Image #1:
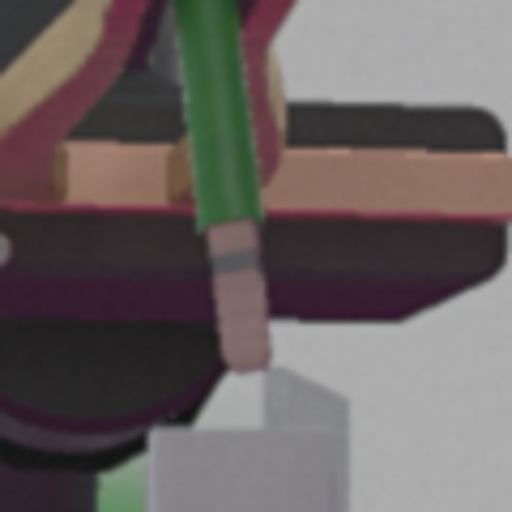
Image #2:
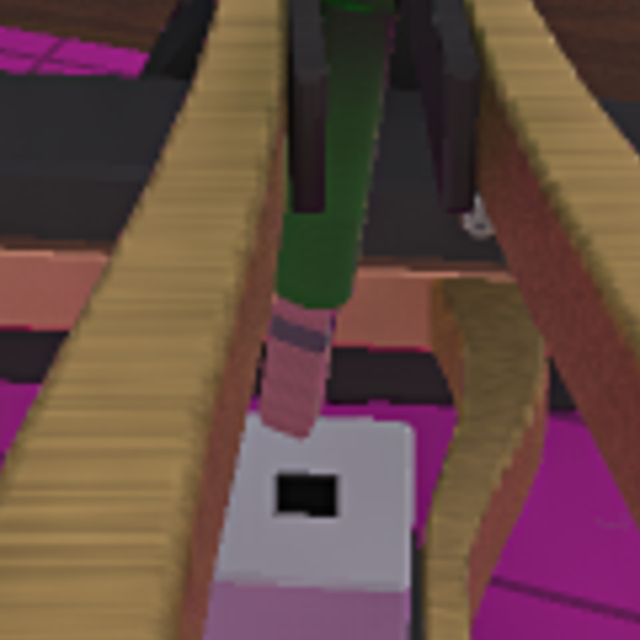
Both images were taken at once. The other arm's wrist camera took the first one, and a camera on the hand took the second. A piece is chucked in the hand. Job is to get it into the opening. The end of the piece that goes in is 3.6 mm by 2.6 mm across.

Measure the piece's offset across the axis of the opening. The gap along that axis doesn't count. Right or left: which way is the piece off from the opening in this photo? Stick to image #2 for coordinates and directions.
It's off to the left.
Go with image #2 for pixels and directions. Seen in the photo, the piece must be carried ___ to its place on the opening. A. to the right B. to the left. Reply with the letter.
A
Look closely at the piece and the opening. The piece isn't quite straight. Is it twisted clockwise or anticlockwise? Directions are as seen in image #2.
clockwise
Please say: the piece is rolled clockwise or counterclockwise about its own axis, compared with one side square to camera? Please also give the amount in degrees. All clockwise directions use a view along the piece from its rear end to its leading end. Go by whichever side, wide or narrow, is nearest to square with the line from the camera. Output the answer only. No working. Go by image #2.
12° clockwise
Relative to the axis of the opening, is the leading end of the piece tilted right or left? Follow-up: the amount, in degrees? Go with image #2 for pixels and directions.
6° left
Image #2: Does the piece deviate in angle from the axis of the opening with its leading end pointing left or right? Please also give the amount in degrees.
6° left
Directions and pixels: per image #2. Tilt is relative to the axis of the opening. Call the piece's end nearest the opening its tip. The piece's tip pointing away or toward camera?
toward
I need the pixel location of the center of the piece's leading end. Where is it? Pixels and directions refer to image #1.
(250, 370)
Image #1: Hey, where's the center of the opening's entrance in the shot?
(236, 452)
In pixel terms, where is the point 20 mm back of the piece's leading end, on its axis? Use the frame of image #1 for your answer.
(222, 145)
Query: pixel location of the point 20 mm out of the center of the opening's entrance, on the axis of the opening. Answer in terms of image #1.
(231, 225)
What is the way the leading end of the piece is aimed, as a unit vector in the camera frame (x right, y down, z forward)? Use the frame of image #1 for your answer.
[0.10, 0.95, -0.28]
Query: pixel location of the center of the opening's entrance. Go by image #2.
(306, 494)
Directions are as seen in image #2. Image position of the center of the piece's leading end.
(288, 423)
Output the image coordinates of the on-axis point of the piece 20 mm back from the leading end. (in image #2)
(323, 188)
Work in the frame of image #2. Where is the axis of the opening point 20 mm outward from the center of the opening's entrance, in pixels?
(310, 281)
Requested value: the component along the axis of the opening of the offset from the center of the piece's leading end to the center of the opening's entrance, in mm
7.1
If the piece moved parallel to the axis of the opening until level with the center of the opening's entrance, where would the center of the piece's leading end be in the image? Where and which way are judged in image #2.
(287, 495)
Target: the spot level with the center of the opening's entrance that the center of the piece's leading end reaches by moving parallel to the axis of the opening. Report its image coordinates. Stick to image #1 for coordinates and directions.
(252, 453)
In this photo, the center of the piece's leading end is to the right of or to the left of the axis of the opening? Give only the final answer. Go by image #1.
right
